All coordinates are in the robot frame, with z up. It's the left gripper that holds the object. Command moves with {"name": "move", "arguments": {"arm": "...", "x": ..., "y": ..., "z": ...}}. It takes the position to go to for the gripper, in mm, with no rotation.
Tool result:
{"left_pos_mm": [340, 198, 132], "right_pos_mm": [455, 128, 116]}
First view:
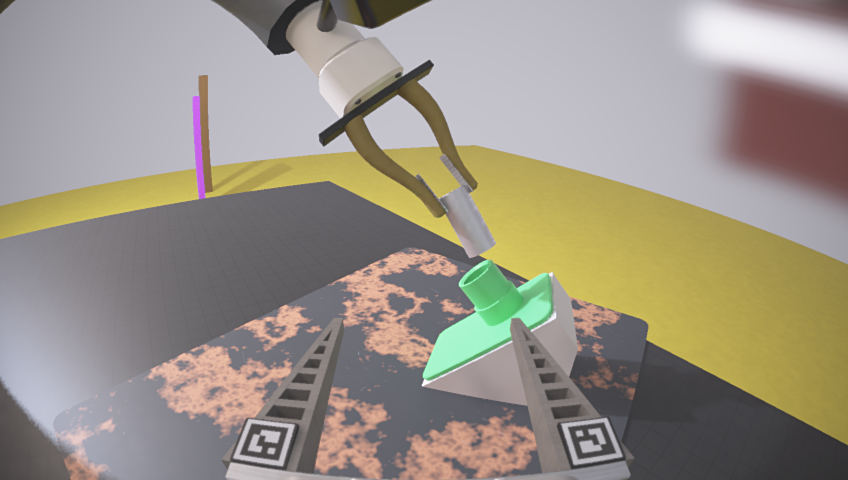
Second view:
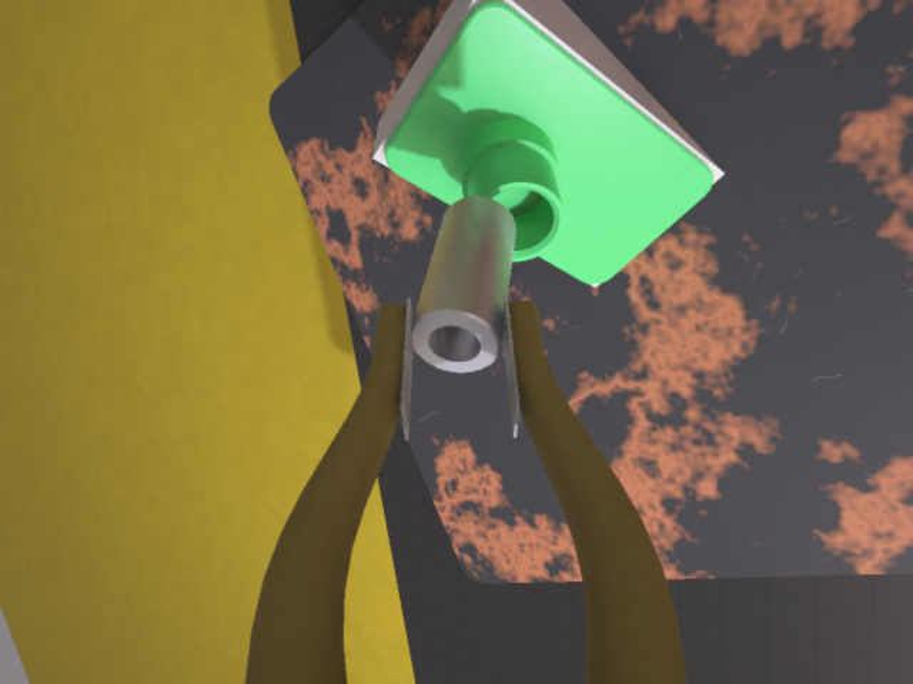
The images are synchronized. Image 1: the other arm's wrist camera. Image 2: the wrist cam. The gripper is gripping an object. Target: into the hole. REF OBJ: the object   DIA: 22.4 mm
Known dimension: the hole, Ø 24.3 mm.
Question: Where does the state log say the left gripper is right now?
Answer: [340, 198, 132]
